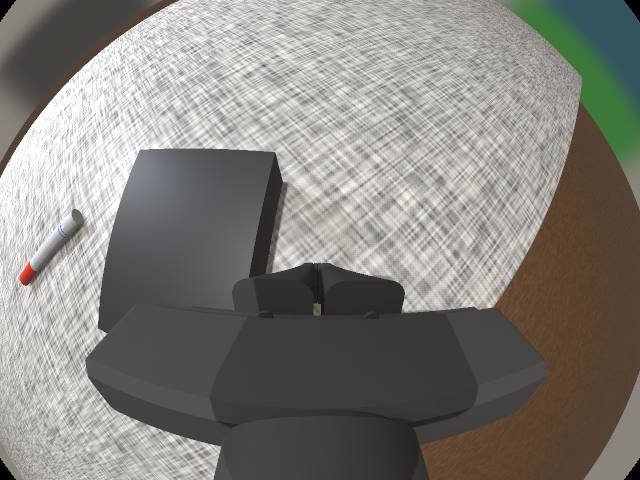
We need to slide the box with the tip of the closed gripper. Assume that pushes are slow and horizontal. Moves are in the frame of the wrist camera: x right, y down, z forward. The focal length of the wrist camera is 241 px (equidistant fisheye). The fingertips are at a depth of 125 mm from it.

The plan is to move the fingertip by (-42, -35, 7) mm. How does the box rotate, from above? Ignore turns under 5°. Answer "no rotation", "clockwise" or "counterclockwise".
counterclockwise
